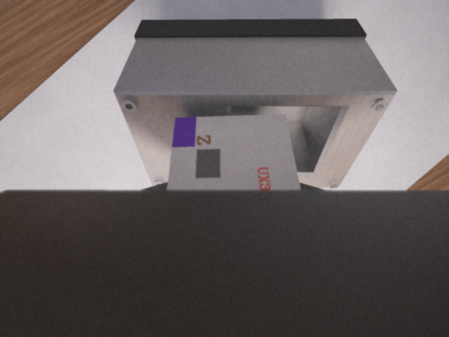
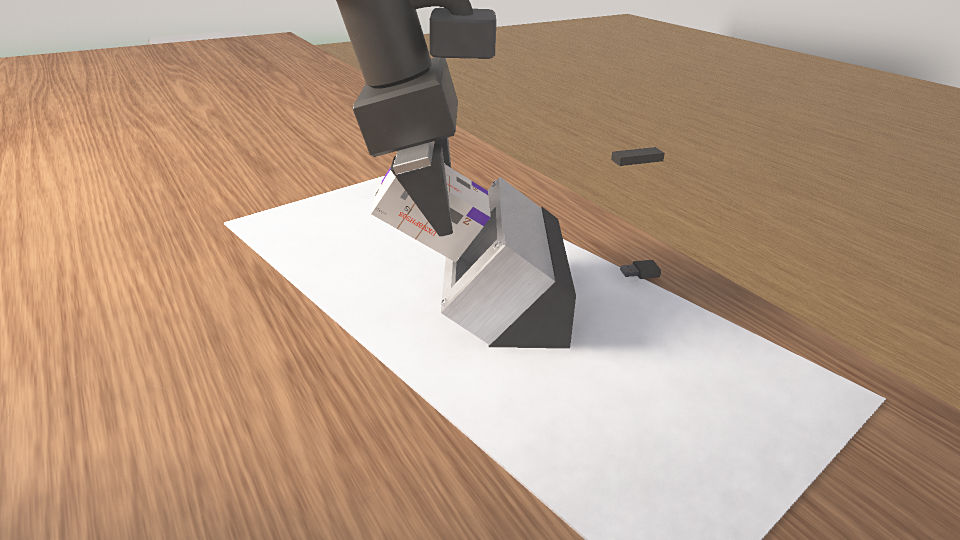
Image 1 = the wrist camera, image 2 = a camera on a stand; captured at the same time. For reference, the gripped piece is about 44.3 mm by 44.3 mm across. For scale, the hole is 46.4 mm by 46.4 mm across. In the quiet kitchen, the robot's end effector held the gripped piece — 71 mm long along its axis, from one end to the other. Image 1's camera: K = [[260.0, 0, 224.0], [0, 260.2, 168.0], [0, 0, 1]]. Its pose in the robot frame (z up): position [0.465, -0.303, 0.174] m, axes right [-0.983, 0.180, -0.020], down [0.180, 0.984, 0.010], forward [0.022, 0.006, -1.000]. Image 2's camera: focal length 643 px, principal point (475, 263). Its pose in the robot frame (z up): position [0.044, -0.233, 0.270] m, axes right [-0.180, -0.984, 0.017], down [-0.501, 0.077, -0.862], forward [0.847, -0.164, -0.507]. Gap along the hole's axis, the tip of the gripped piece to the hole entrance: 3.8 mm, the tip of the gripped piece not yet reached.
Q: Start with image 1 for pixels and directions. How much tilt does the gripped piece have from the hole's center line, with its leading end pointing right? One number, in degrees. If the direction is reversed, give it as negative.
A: -1
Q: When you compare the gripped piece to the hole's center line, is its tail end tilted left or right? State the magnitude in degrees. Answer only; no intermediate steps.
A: 1 deg right
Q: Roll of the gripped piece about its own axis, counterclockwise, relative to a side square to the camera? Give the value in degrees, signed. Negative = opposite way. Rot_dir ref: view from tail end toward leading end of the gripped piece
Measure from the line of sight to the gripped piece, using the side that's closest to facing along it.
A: -1
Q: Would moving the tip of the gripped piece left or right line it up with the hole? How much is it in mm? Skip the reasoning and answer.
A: 22.9 mm right
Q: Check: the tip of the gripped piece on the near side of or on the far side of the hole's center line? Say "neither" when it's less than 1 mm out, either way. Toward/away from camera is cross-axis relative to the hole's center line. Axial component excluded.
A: near side
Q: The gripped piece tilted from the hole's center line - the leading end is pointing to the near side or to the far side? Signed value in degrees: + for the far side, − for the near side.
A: -5
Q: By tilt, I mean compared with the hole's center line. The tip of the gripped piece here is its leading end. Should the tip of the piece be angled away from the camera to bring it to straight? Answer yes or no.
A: yes
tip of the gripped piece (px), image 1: (230, 149)
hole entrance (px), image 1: (278, 146)
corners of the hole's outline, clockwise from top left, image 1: (231, 109), (343, 109), (314, 175), (230, 174)
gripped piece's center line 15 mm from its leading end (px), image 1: (231, 176)
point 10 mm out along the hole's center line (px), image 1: (280, 163)
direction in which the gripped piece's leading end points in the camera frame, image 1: [-0.02, -0.84, 0.54]
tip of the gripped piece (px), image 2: (472, 226)
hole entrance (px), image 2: (473, 246)
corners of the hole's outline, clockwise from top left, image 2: (494, 209), (495, 239), (452, 284), (454, 252)
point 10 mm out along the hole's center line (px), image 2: (462, 238)
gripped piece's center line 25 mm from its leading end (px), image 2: (444, 209)
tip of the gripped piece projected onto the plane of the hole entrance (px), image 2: (476, 228)
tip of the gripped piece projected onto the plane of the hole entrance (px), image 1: (230, 143)
